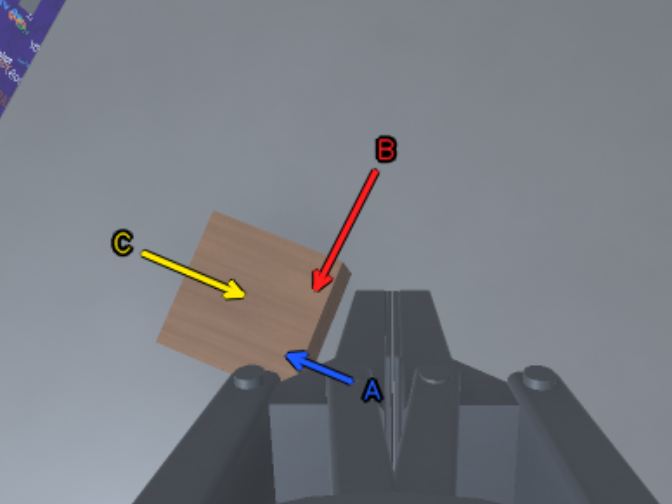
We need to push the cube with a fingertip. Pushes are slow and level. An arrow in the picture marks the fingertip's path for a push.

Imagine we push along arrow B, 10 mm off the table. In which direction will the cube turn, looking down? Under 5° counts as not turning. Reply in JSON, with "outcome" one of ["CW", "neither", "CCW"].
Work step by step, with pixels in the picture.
The push goes from (375, 171) to (316, 287).
In the picture, it goes mostly down.
The center of mass is at (263, 304). Projected to the push's height, it's at (271, 306).
The push's line passes right of the center of mass.
Pushing down, right of the center of mass, turns it clockwise.
Answer: {"outcome": "CW"}
